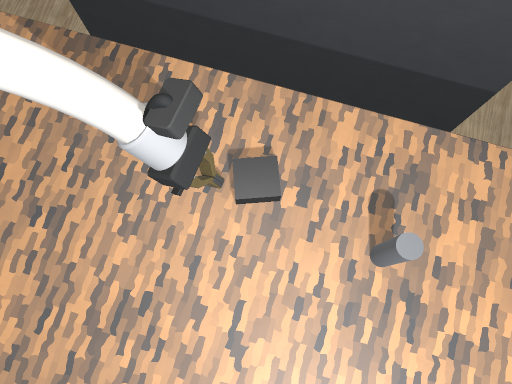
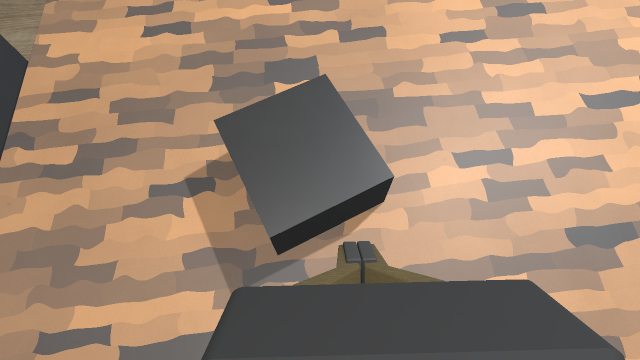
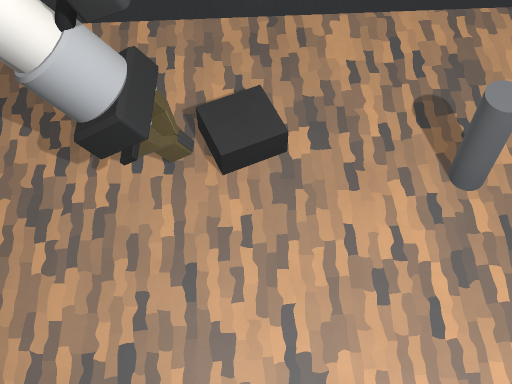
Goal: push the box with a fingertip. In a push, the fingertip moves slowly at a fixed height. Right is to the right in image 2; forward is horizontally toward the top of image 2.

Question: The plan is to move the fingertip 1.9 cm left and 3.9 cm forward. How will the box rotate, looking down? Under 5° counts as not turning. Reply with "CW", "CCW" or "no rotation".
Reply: no rotation
